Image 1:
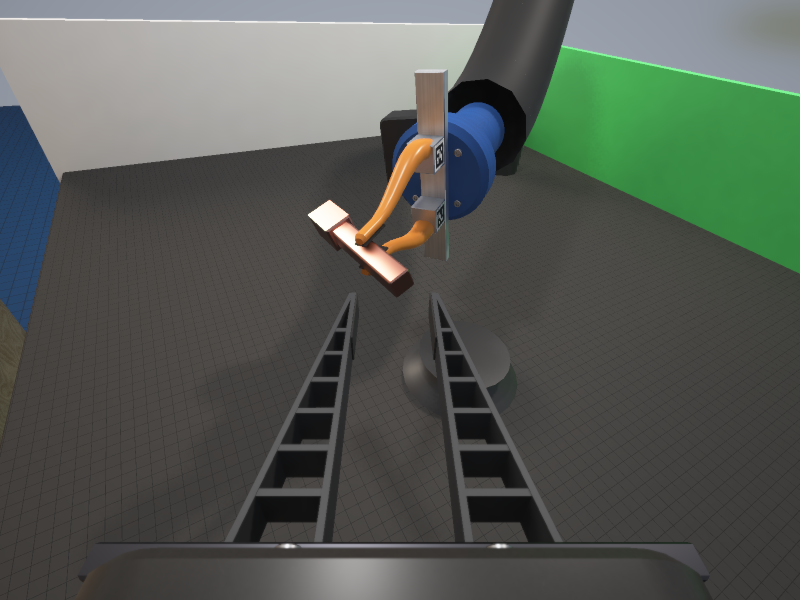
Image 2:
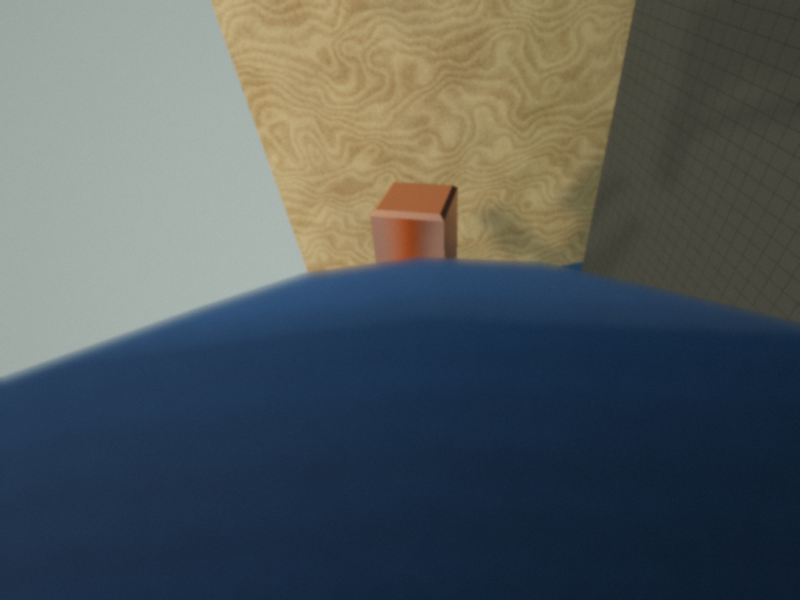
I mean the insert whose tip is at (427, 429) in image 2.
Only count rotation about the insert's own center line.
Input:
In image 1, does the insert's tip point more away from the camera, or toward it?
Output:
toward
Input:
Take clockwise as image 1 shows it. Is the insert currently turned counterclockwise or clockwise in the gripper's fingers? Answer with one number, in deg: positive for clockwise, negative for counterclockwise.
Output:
-15
